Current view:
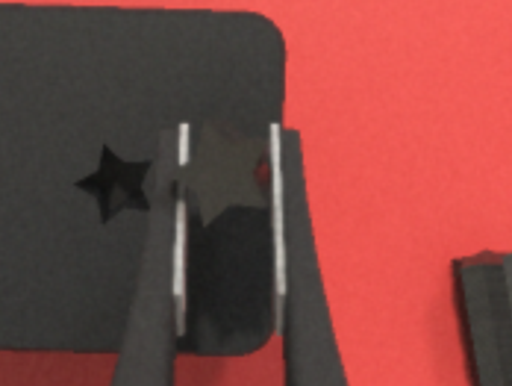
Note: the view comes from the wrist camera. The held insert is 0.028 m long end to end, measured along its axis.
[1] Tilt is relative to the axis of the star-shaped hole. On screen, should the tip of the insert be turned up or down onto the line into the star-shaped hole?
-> up
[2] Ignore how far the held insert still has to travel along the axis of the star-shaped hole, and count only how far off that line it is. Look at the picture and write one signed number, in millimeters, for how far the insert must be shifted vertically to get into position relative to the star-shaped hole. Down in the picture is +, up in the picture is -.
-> +4.9 mm
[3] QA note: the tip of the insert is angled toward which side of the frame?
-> Right
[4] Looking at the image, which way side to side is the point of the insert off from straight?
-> Right
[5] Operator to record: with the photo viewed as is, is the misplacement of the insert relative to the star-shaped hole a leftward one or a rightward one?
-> Rightward
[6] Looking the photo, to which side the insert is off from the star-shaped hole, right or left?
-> Right
